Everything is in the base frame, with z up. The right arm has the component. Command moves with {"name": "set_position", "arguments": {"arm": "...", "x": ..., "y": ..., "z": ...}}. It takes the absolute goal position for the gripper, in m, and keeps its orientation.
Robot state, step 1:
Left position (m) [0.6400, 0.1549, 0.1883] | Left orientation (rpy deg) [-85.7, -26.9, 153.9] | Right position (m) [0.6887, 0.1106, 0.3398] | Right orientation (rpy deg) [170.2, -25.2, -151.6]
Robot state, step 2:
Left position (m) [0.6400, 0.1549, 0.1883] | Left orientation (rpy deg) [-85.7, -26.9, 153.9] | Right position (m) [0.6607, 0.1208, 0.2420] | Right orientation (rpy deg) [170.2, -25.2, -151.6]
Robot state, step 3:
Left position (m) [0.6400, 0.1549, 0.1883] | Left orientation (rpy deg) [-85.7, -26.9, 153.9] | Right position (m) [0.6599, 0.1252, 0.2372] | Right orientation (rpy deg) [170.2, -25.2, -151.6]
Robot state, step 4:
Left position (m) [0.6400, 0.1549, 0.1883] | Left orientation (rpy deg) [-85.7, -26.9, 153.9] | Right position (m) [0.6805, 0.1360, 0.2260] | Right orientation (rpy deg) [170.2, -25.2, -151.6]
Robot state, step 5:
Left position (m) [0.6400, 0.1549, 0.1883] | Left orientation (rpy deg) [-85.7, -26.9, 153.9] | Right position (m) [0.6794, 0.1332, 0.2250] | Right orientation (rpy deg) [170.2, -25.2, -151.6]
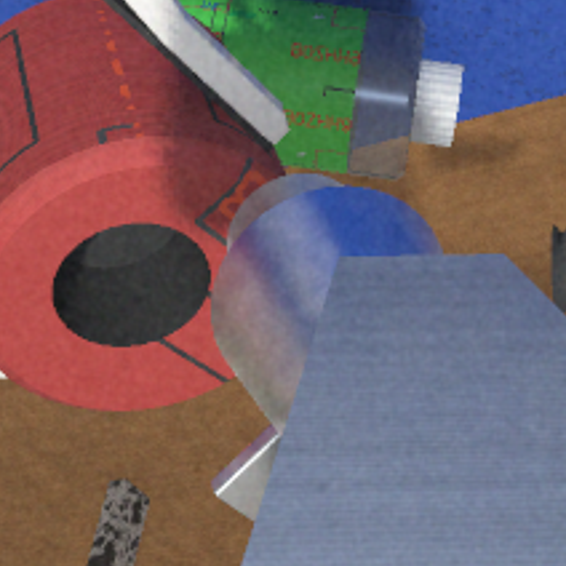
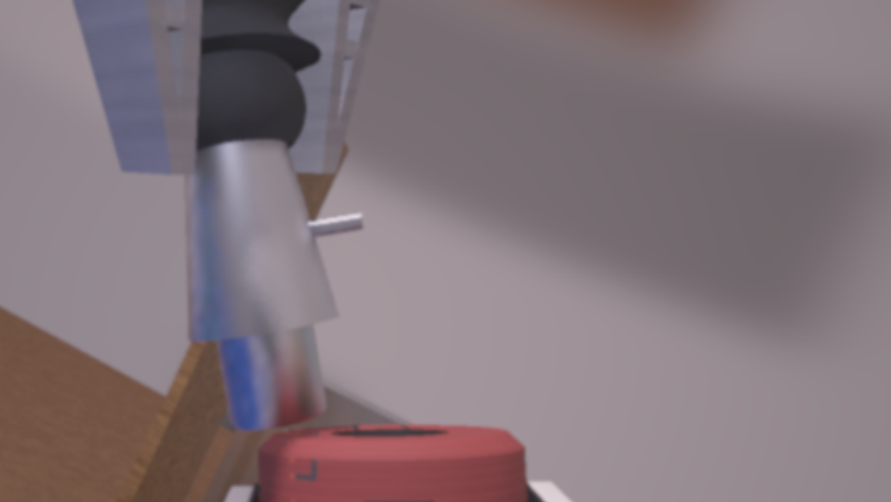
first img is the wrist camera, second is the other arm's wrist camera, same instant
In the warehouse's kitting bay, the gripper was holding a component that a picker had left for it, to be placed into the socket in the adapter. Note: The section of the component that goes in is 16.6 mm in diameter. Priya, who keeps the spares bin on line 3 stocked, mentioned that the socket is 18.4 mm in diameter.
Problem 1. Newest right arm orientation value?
[170.2, -25.2, -151.6]
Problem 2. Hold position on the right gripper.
{"name": "set_position", "arguments": {"arm": "right", "x": 0.6794, "y": 0.1332, "z": 0.2250}}
